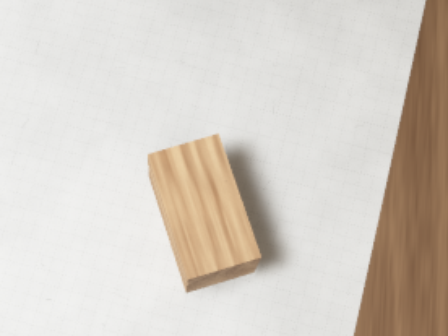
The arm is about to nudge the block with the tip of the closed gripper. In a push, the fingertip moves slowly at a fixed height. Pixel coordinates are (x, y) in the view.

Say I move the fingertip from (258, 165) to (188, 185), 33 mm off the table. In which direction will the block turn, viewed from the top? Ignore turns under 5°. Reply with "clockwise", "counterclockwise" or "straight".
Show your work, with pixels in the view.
In the view, it goes mostly left.
The center of mass is at (202, 214). Projected to the push's height, it's at (202, 209).
The push's line passes above the center of mass.
Pushing left, above the center of mass, turns it counterclockwise.
Answer: counterclockwise
